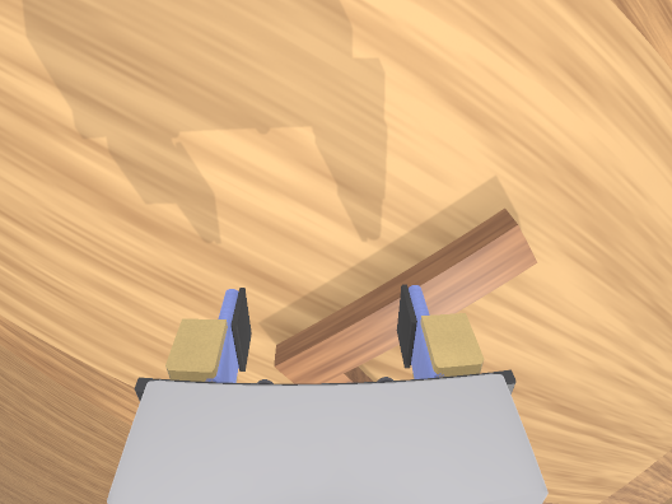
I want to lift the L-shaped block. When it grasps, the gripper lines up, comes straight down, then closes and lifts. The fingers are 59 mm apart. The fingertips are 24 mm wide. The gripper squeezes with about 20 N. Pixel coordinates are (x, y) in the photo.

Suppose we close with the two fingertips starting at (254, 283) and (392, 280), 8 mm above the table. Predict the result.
A finger hits the L-shaped block on the way in.
